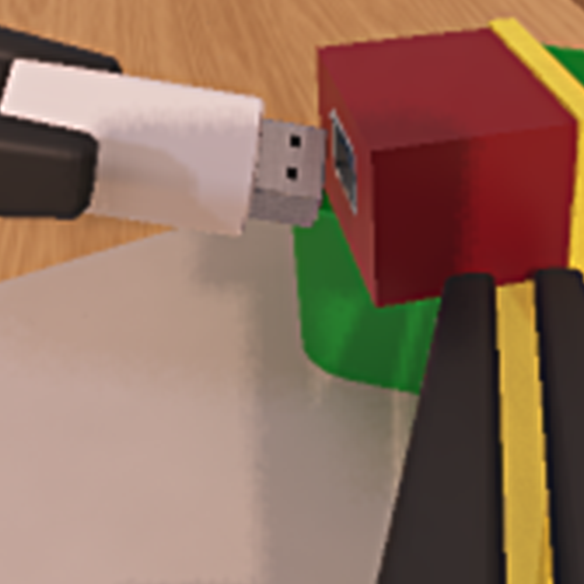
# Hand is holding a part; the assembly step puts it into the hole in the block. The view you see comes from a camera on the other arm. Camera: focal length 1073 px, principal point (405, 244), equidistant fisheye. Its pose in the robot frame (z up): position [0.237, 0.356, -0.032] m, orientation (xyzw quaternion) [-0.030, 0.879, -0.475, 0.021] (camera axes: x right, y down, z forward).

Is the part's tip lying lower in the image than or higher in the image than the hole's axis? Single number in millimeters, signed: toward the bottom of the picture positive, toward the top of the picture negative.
2.0
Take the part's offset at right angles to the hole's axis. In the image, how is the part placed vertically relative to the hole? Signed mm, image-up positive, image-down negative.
-2.0 mm
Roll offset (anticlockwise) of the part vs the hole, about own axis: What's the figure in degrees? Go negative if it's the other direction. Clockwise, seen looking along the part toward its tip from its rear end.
-27
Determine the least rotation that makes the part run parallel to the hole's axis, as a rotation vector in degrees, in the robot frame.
[-5, 14, 9]
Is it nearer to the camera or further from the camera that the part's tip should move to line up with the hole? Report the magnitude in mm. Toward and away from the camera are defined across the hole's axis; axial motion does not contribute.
Unclear from this view: somewhere between 5.0 mm nearer and 7.0 mm further. I'd look again from closer, or from another side.
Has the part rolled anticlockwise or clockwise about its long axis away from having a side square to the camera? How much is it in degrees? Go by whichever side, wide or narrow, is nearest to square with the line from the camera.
Anticlockwise, 35°
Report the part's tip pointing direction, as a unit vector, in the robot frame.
[-0.95, -0.17, -0.26]
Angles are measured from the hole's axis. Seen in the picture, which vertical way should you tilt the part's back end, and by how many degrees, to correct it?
Down, 18°
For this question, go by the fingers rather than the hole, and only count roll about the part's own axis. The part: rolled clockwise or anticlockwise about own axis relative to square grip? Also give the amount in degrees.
Clockwise, 28°
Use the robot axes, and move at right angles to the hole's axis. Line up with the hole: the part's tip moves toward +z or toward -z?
+z
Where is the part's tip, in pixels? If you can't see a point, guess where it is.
(320, 178)
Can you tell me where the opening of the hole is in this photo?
(343, 160)
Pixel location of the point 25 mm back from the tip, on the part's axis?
(140, 149)
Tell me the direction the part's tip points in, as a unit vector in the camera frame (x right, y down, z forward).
[0.96, 0.15, 0.22]
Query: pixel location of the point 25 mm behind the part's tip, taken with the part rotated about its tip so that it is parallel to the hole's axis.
(140, 206)
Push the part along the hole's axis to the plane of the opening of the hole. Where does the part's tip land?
(344, 174)
